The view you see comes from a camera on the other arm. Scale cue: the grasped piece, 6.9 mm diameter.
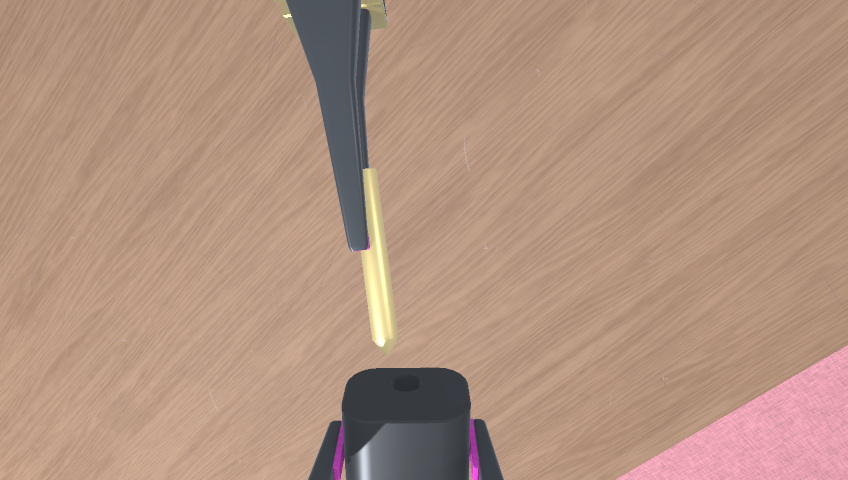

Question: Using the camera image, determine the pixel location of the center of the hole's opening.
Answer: [406, 383]
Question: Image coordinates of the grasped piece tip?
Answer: [387, 353]
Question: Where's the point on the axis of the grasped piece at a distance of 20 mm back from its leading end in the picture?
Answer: [377, 277]
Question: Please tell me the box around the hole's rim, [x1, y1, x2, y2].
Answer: [391, 375, 421, 391]
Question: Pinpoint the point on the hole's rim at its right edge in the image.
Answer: [421, 382]
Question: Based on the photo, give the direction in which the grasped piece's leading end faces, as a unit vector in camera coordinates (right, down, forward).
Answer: [0.13, 0.99, -0.01]
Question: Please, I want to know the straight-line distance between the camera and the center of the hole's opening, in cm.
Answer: 15.0 cm
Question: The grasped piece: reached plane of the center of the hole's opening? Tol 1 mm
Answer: No
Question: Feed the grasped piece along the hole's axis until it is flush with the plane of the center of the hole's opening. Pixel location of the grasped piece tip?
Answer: [388, 382]
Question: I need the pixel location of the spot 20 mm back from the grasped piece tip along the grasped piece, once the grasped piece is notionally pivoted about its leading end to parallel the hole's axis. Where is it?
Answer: [385, 282]
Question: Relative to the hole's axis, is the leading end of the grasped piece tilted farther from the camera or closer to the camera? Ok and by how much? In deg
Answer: 19° closer
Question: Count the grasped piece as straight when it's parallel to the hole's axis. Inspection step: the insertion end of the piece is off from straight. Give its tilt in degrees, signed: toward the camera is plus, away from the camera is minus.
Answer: 19°
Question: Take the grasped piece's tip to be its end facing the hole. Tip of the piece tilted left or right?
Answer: Right
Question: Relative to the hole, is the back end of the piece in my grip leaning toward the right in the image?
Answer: No
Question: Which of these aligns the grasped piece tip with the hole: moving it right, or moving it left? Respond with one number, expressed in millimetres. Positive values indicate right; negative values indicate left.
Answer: 4.8
